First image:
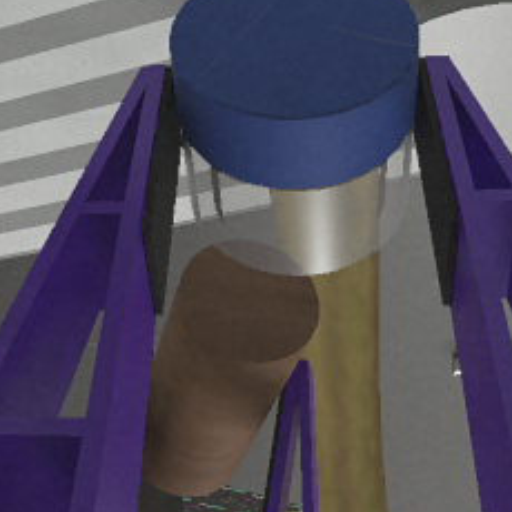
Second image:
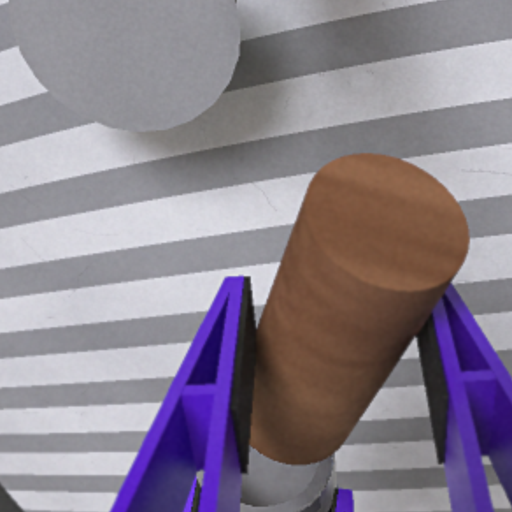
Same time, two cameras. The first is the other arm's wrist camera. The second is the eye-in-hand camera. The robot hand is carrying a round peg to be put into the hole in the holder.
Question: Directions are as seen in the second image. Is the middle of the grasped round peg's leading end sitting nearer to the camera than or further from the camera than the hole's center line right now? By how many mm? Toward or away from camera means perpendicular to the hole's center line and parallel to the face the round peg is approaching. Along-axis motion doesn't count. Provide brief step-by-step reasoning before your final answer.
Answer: The second image: tip at (293, 408), hole at (263, 453)
The first image: tip at (250, 299), hole at (299, 191)
Let g be the gap along the axis, d the offset away from the second image's camera, and s the offset to the right in the second image
s ≈ 6.3 mm
In the second image it looks 5.5 mm out along the axis: 0.4 g + 0.92 d - 0.05 s = 5.5
In the first image it looks 13.9 mm out along the axis: 0.67 g - 0.7 d - 0.27 s = 13.9
Solving: g = 20.6 mm, d = -2.6 mm
So: nearer, 2.6 mm
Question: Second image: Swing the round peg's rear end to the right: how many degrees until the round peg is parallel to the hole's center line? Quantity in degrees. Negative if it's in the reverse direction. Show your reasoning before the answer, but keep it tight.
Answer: Tip at (293, 408)
30 mm back along its center line: (346, 302)
If it were straight, that would be at (276, 302)
The difference has a component of 69.1 px to the right
At about 8.1 px/mm, that's 69.1 / 8.1 = 8.5 mm
Its rear end leans asin(8.5 / 30) = 16° that way, so its tip points to the left
So: -16
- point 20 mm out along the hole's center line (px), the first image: (302, 293)
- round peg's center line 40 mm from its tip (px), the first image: (193, 427)
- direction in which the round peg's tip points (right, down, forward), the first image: [0.24, -0.67, -0.70]
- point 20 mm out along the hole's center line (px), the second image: (250, 404)
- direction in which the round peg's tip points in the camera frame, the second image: [-0.26, 0.55, 0.80]
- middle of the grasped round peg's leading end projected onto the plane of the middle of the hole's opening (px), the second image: (301, 459)
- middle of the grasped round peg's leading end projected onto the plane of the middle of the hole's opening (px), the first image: (240, 193)
